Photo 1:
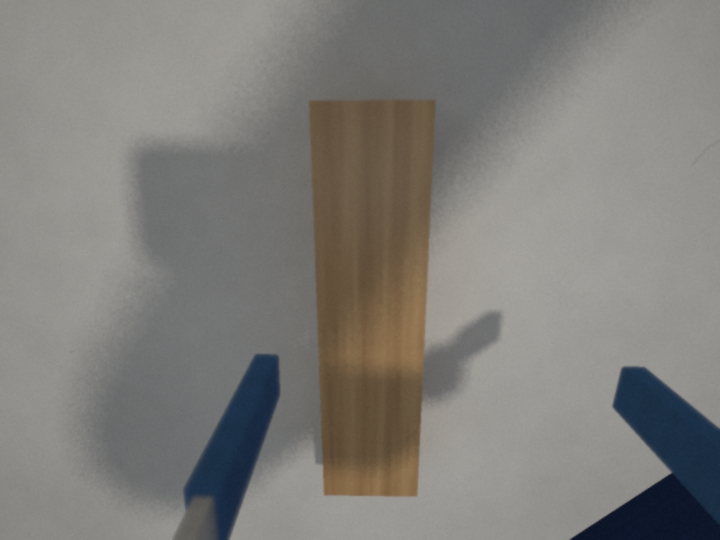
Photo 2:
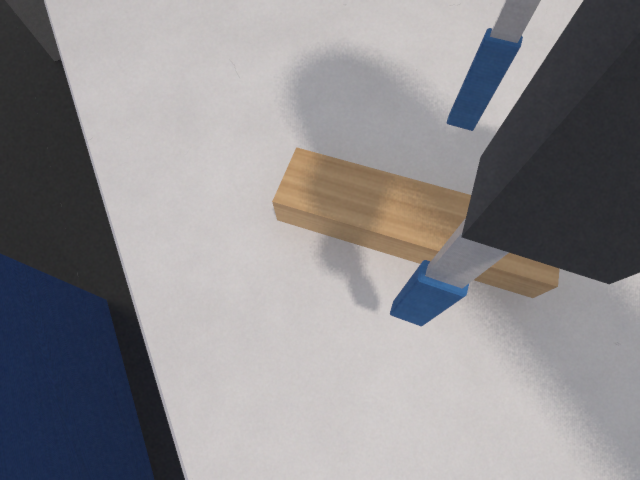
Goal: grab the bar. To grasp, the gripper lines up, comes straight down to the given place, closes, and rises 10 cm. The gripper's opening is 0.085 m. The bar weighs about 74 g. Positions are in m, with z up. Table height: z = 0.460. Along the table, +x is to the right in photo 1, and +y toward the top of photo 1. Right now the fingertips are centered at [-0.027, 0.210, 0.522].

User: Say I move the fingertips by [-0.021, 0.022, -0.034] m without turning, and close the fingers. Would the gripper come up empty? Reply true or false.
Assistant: true

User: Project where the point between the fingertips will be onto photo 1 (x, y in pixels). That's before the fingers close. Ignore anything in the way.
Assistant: [365, 259]

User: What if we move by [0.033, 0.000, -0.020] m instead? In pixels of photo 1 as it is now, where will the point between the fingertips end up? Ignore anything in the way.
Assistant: [545, 345]

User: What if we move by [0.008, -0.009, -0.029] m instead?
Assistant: [453, 355]

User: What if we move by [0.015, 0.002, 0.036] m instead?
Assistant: [574, 488]

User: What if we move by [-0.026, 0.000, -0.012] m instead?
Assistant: [348, 356]
